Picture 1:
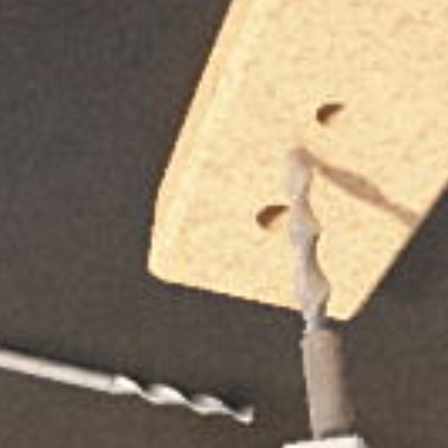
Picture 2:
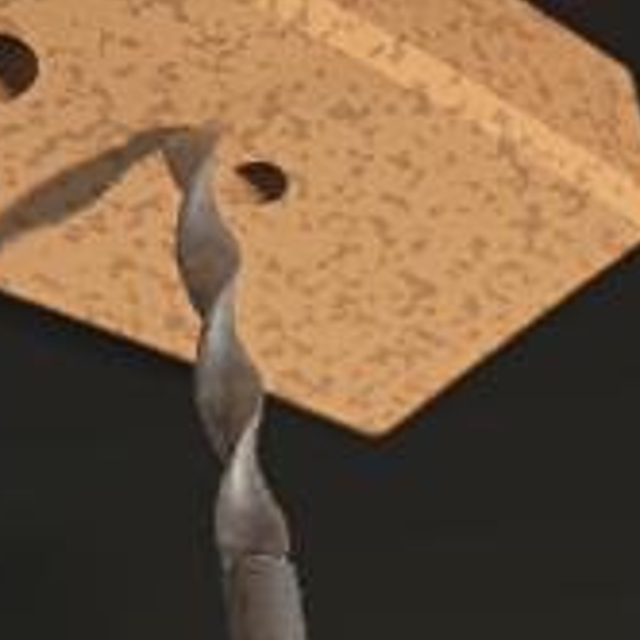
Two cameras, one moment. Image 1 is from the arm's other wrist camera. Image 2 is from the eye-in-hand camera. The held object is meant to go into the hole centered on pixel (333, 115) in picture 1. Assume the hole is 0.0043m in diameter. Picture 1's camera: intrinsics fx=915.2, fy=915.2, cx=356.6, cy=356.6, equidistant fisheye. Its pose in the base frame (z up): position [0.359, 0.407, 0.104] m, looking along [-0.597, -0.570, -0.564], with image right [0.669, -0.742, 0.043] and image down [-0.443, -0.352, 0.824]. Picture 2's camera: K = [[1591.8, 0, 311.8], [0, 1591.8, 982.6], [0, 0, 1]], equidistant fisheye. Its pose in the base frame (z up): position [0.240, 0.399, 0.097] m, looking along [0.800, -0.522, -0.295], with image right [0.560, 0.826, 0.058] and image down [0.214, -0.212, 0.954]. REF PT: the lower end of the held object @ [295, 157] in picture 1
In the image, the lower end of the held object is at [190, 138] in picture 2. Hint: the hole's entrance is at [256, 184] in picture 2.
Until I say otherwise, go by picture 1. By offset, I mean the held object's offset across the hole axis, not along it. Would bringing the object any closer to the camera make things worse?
No
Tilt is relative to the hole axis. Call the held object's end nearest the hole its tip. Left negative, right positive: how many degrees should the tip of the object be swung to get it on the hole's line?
5°
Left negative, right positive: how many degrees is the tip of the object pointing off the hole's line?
-5°
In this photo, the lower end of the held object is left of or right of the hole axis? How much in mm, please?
left, 4.8 mm
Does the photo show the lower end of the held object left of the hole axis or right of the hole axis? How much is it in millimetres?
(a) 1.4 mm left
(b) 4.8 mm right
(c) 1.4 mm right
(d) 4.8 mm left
d
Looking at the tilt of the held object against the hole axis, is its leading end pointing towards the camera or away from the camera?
away
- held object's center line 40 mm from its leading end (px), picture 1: [329, 403]
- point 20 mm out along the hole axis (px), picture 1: [337, 234]
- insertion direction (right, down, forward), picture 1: [-0.04, -0.82, 0.56]
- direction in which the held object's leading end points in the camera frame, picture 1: [-0.13, -0.75, 0.65]
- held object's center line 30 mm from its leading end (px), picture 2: [253, 542]
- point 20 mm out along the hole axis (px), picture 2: [270, 410]
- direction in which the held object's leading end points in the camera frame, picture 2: [-0.15, -0.97, 0.18]
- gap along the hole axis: 1.6 mm
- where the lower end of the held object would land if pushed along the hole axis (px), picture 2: [190, 122]
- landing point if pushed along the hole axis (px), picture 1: [295, 148]
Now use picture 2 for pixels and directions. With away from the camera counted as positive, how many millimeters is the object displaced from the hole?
-6.0 mm
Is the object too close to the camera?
Yes.
